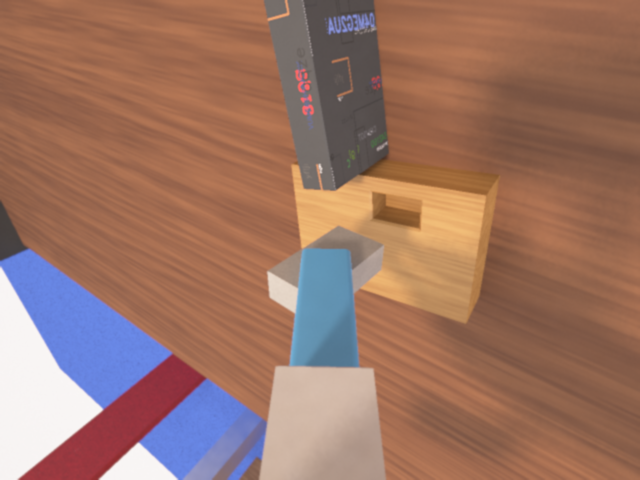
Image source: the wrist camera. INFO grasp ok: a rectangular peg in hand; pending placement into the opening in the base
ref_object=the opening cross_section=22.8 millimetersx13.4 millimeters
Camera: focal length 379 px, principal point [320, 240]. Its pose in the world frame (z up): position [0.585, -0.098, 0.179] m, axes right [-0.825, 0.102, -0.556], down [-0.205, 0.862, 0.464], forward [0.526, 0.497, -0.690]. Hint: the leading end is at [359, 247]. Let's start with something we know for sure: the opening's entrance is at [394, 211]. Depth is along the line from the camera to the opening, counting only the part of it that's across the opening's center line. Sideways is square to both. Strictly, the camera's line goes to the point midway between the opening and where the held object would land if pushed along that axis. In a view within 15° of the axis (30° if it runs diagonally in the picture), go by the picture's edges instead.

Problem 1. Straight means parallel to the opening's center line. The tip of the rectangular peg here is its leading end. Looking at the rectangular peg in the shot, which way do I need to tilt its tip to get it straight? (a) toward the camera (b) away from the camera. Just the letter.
b
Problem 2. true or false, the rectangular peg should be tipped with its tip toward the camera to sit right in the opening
false
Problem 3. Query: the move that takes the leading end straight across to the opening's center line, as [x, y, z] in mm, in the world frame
[0.1, -0.9, 0.0]
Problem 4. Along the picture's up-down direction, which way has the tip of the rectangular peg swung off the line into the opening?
Downward
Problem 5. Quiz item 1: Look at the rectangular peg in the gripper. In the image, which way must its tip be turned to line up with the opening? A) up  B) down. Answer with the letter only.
A
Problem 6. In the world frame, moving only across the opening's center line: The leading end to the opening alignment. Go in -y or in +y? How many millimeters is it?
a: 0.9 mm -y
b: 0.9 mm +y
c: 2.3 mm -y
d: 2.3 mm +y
a
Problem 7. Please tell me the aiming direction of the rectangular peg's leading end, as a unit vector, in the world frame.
[-0.10, 0.03, -0.99]
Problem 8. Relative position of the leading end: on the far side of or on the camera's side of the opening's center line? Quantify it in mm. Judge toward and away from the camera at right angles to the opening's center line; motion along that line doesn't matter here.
Far side, 0.6 mm
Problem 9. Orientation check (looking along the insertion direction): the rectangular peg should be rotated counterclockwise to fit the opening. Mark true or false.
True
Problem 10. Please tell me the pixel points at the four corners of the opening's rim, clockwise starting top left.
[371, 192], [420, 201], [418, 229], [371, 219]
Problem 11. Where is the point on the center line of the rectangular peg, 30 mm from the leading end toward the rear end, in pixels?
[307, 286]
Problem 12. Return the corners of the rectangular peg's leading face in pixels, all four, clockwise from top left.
[338, 225], [384, 244], [381, 269], [337, 249]
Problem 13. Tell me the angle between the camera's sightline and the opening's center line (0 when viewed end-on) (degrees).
35.3 degrees
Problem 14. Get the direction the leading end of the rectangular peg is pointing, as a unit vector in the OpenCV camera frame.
[0.64, -0.42, 0.64]
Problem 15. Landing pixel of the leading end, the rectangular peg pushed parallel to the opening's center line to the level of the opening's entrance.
[394, 212]
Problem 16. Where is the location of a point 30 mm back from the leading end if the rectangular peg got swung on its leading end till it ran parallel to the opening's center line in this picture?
[315, 290]
